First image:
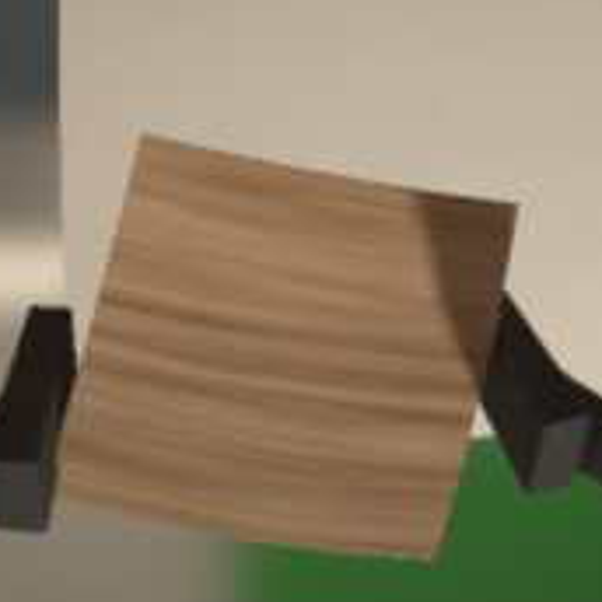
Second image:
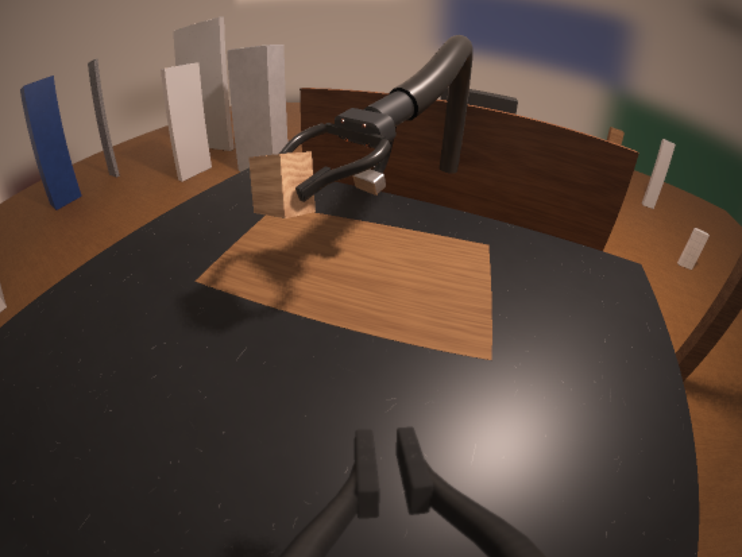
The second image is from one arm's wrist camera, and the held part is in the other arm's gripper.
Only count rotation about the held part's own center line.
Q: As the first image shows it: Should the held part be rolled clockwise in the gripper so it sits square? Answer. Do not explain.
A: no
